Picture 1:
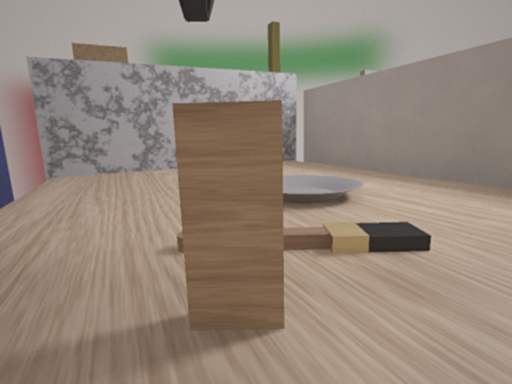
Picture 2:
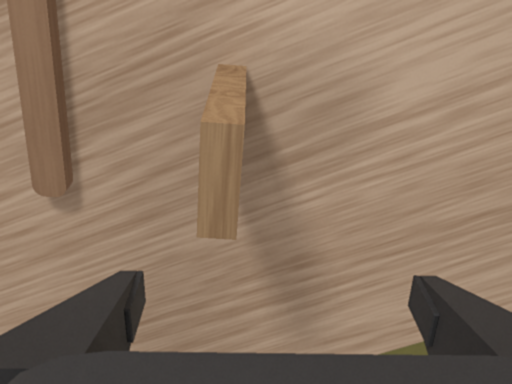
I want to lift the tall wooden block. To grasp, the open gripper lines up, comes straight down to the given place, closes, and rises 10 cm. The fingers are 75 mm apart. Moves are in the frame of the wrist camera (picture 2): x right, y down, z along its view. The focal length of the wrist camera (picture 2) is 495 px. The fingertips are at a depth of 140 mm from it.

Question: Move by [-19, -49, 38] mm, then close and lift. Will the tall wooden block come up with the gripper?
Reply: Yes.
